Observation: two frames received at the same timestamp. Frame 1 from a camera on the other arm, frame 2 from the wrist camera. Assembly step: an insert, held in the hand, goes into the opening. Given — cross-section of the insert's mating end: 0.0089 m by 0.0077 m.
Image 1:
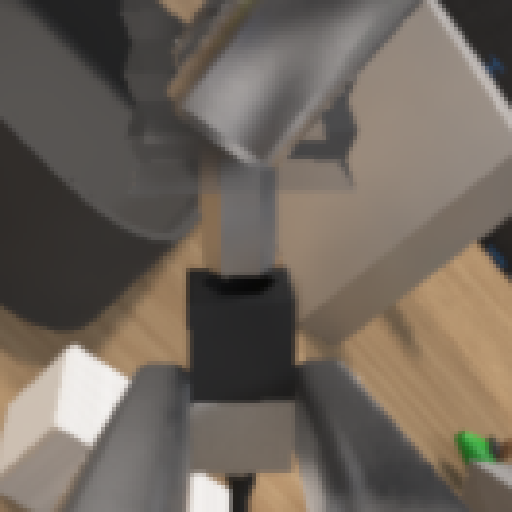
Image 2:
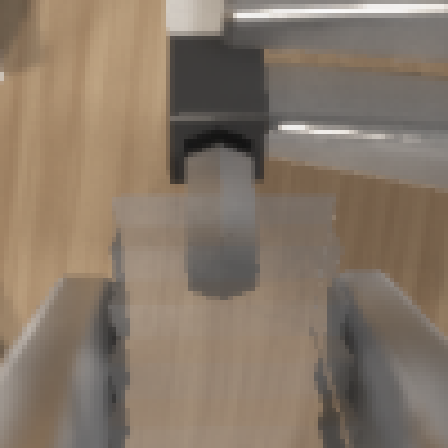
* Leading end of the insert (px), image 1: [239, 264]
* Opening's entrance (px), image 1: [239, 282]
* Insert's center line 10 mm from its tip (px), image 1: [238, 184]
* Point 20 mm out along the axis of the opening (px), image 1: [237, 120]
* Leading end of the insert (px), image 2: [218, 167]
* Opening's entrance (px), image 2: [217, 152]
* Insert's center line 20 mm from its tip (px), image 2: [224, 315]
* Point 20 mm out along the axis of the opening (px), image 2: [223, 297]
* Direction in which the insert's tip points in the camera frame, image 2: [-0.01, -0.89, 0.46]
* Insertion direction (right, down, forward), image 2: [-0.01, -0.89, 0.46]
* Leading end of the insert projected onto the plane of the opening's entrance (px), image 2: [217, 152]
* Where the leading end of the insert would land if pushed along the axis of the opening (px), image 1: [239, 282]
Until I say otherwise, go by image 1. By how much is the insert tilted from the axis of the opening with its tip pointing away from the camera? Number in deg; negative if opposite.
0
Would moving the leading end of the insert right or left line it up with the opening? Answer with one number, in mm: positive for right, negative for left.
0.0
